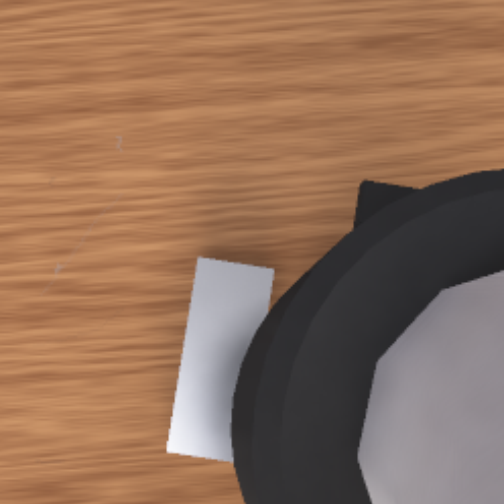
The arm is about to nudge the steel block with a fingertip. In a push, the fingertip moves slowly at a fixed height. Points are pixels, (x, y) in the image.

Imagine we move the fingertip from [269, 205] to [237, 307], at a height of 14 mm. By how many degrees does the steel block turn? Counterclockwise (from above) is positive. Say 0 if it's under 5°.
0
